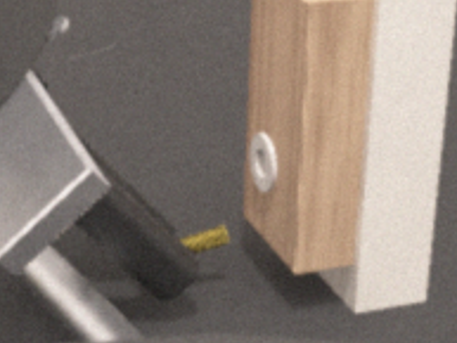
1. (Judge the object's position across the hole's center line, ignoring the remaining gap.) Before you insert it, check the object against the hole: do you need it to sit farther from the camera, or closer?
Closer

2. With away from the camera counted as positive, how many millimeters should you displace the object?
-9.7 mm

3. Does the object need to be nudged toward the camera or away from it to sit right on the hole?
Toward it

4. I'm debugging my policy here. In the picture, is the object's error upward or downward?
Downward

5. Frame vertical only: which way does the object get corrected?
Toward the top

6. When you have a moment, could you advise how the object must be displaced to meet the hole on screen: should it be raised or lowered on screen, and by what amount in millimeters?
Raised, 15.8 mm

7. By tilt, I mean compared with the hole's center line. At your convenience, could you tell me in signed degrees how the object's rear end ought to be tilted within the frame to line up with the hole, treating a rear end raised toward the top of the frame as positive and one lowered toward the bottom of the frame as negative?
+8°
